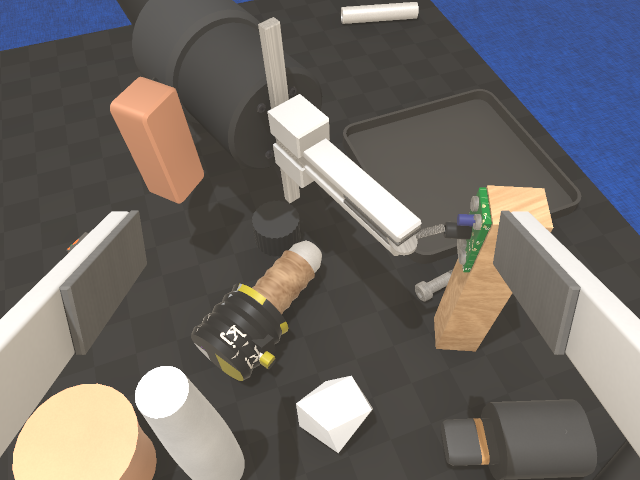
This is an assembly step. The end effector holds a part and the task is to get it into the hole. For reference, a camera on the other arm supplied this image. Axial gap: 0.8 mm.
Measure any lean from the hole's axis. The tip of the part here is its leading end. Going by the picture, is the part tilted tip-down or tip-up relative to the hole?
tip-up
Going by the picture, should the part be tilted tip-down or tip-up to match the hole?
tip-down
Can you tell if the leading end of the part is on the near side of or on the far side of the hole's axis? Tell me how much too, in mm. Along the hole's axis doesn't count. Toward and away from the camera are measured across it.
Hard to tell from this view: probably between 3.0 mm to the near side and 7.0 mm to the far side. I'd look again from closer, or from another side.
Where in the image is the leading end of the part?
[443, 227]
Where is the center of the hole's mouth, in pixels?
[445, 229]
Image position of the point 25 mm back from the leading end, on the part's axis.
[392, 240]
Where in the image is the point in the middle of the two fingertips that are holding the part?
[409, 240]
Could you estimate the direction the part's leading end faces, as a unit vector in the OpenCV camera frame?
[0.96, -0.24, 0.12]
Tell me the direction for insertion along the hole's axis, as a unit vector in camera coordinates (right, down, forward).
[1.00, 0.06, -0.04]
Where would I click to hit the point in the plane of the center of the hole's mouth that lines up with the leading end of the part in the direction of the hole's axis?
[444, 228]
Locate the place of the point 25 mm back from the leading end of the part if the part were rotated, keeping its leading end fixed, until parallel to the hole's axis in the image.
[389, 224]
